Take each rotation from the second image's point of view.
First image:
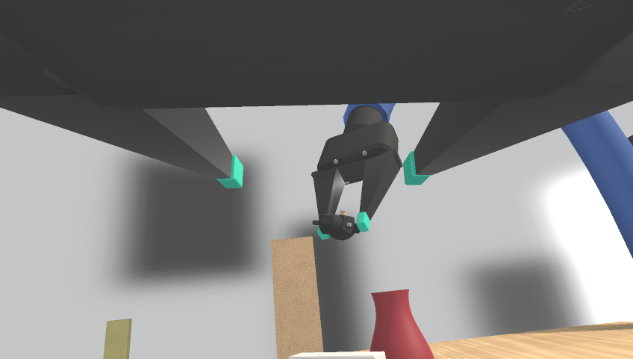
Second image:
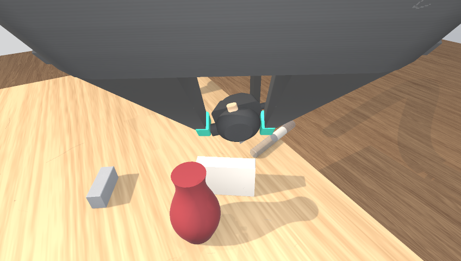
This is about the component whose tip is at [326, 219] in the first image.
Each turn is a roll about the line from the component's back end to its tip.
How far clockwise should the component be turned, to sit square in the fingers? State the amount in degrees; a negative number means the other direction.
15
